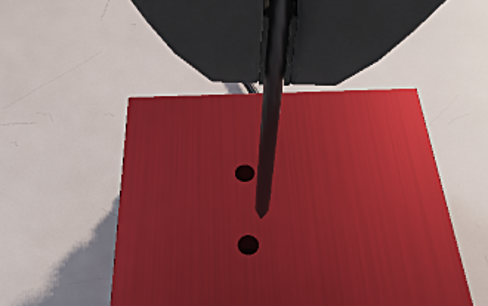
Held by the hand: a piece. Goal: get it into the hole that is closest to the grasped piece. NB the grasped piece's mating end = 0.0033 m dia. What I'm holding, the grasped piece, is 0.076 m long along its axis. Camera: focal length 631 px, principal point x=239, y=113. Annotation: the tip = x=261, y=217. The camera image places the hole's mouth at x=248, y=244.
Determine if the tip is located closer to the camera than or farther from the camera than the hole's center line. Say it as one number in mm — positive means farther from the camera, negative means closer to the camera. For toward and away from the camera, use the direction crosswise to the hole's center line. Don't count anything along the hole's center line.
+0.4
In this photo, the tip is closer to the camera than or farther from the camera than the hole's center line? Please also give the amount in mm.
Farther, 0.4 mm
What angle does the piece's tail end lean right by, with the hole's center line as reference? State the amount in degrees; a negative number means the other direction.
+1.1
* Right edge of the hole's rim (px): x=259, y=245
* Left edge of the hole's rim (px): x=237, y=244
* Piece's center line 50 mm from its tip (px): x=273, y=77
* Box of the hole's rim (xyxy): [237, 235, 259, 255]
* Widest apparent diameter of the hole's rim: 22 px
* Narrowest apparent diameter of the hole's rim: 20 px
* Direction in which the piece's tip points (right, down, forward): [-0.02, 0.60, 0.80]
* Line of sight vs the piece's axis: 27.7°
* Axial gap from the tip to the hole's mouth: 13.9 mm
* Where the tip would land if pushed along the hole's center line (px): x=259, y=243
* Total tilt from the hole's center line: 1.1°
